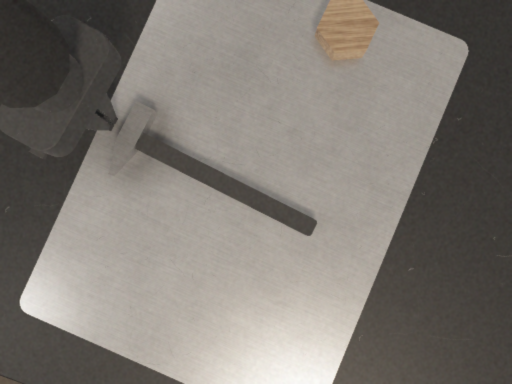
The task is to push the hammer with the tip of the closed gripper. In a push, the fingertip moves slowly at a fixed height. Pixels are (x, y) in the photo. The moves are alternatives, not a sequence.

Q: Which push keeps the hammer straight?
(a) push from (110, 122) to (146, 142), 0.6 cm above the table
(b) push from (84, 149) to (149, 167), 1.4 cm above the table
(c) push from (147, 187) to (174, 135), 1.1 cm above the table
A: (a)
